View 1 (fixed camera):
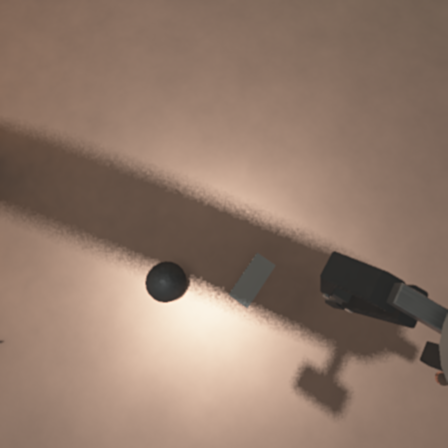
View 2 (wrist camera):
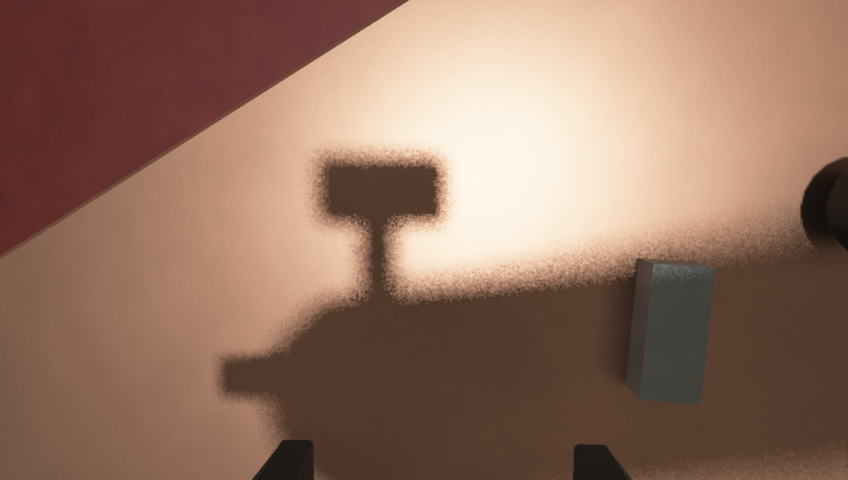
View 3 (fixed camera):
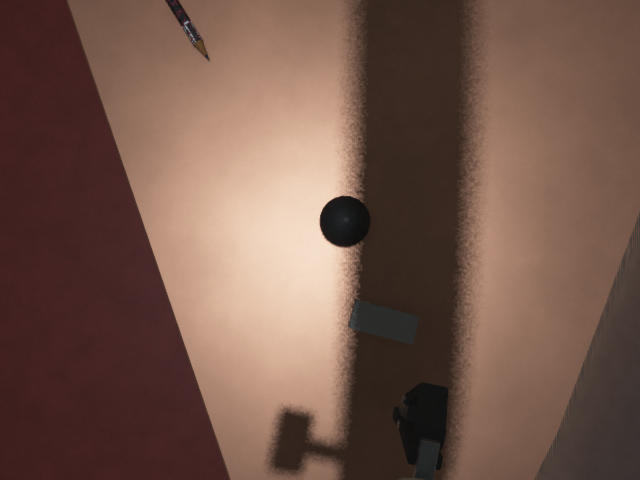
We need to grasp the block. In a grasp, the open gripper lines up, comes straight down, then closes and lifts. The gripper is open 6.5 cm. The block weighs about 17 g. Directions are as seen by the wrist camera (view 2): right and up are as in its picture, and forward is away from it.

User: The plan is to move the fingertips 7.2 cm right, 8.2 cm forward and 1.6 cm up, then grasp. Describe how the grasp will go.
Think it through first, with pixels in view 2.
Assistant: Open fingertips: [534, 343] and [699, 345]
Their height above the table: 0.4 cm
Way in: clear.
The fingers overlap it by 1.2 cm from their tips.
Width at the pads: 2.4 cm
Once gripped, the pads press on it about 5° from head-on.
Weight: about 17 g
Center of mass: [668, 329], 0.7 cm horizontally from the middle of where it's gripped
The pads can hold that.
Answer: It's held firmly, and lifts cleanly.

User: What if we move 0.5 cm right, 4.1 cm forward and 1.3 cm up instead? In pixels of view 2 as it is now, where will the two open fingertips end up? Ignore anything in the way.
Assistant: [355, 377] and [555, 379]
